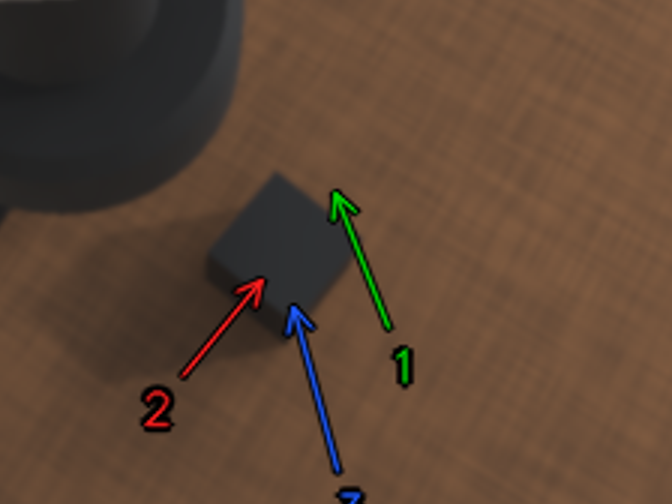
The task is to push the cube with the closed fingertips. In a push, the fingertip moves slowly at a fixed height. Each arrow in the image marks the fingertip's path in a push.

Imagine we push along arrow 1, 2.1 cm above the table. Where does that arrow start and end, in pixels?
From (388, 328) to (335, 193)

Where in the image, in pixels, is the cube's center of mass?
(281, 259)

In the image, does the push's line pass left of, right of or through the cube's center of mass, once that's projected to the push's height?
Right of it

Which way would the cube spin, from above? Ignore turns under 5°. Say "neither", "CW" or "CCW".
CCW
